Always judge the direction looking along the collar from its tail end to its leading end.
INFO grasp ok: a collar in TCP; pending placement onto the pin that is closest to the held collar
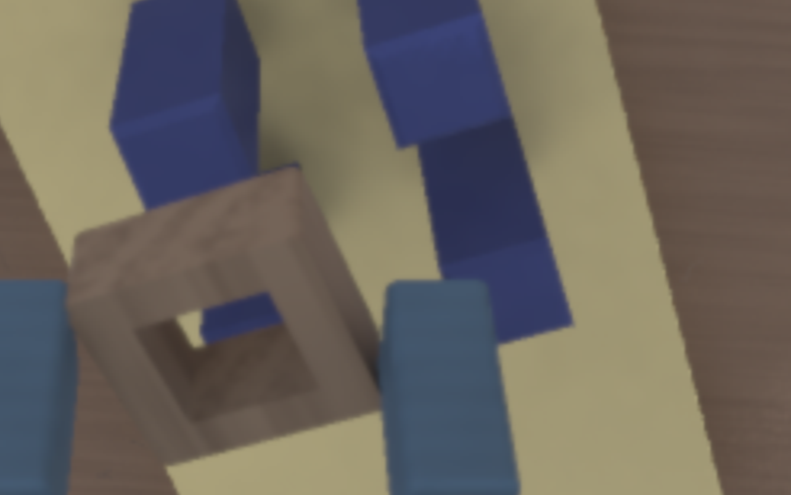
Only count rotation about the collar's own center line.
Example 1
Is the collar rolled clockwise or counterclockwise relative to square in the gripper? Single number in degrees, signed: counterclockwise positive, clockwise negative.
22
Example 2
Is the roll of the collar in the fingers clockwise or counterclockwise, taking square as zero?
Counterclockwise
